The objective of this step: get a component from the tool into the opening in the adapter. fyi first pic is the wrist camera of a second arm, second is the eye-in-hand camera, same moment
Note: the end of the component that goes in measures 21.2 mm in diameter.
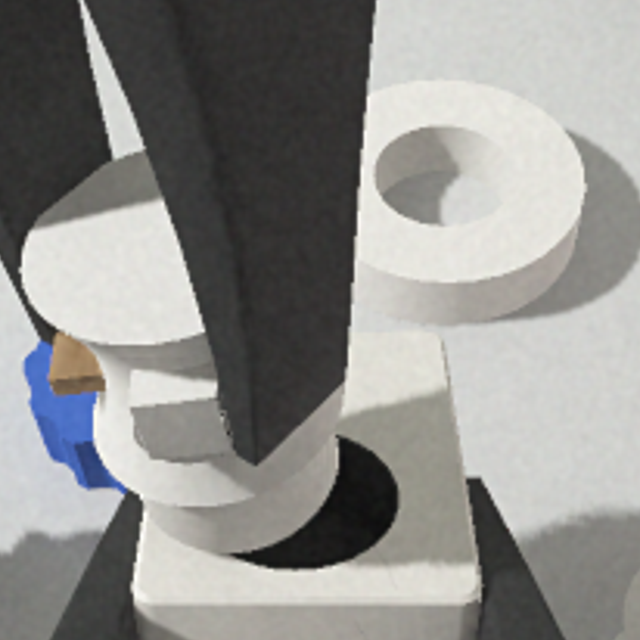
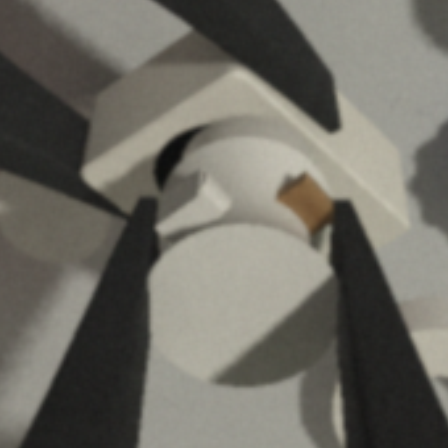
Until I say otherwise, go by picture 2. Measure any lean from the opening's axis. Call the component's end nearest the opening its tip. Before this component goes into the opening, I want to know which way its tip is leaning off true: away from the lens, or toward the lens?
Away from the lens

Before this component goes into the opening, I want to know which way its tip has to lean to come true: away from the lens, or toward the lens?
Toward the lens

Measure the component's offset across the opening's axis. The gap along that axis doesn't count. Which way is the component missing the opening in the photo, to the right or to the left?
It's missing it to the right.

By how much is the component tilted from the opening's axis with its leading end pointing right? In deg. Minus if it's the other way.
1.1

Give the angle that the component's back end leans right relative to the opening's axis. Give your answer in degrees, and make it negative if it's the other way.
-1.1

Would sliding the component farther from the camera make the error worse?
No

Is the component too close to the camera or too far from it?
Too close

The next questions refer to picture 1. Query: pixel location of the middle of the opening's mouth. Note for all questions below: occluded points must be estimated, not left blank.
[295, 495]

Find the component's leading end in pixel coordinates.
[240, 471]

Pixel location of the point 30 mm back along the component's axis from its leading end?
[175, 270]

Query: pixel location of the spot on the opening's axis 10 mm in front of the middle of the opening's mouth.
[295, 422]

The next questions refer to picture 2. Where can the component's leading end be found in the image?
[248, 172]

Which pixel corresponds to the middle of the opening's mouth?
[222, 174]

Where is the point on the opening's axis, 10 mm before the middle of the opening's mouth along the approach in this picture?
[220, 220]

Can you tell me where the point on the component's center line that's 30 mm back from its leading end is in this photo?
[243, 289]

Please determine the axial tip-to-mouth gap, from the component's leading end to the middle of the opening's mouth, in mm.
3.7 mm

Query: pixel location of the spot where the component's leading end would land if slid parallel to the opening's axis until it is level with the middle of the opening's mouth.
[248, 156]

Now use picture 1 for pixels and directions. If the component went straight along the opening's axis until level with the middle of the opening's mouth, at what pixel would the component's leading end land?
[241, 497]

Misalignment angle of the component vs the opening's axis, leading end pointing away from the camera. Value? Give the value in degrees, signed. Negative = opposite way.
11.5

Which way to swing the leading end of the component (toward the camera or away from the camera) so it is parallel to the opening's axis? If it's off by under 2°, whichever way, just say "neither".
toward

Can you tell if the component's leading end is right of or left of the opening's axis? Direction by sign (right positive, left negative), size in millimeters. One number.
-5.8

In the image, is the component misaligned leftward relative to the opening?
Yes
